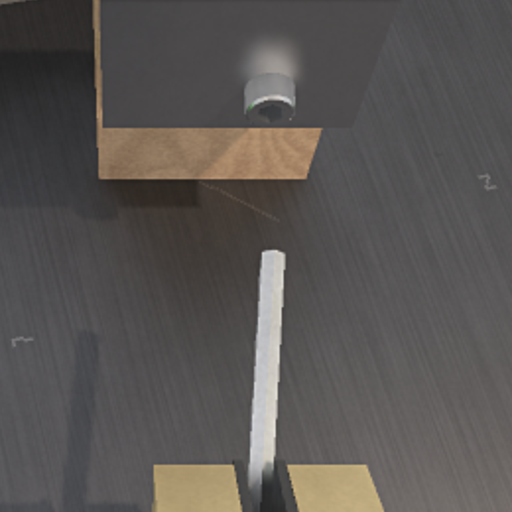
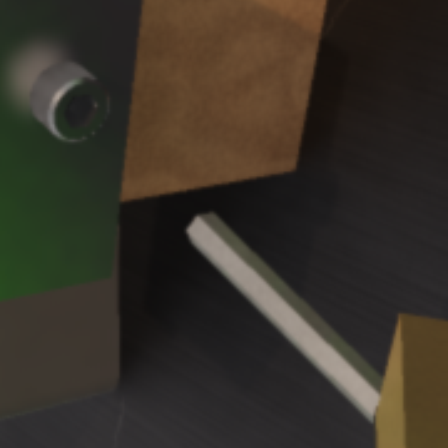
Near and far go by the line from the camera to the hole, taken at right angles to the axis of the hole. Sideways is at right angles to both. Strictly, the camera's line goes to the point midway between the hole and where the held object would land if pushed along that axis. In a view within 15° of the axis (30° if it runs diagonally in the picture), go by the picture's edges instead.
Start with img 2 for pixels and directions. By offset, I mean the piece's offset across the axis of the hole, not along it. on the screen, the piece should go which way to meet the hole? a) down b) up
b
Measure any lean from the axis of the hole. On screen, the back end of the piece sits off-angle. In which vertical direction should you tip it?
Up
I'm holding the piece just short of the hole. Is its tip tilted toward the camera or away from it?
Toward the camera.
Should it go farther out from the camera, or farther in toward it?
Farther in toward the camera, 1 mm.
